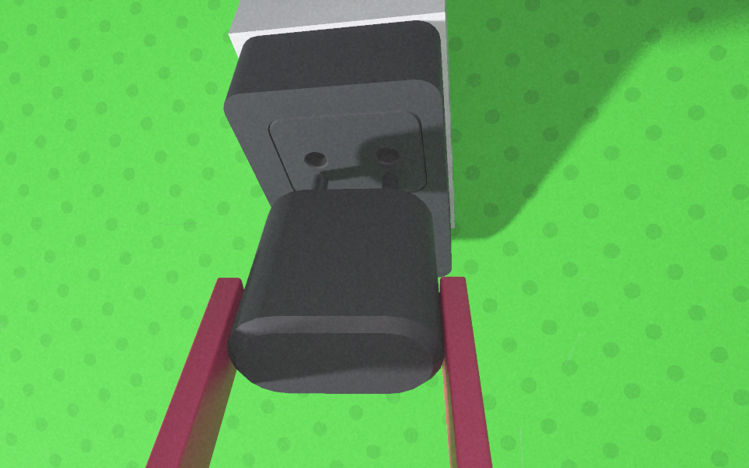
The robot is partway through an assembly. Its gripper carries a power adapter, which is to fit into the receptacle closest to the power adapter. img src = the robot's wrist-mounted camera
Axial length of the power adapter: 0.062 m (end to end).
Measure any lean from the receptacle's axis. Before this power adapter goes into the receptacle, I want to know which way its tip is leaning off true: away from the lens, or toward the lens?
Away from the lens
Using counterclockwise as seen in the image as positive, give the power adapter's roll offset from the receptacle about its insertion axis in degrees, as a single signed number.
-5.5
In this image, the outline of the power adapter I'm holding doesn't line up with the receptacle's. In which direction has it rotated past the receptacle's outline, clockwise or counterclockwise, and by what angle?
Clockwise, 5.5°.
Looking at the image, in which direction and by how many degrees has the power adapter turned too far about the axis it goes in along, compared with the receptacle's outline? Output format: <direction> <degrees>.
clockwise 5.5
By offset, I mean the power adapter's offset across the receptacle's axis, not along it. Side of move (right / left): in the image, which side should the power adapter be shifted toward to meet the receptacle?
Left
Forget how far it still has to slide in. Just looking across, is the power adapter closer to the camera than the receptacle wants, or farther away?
farther away
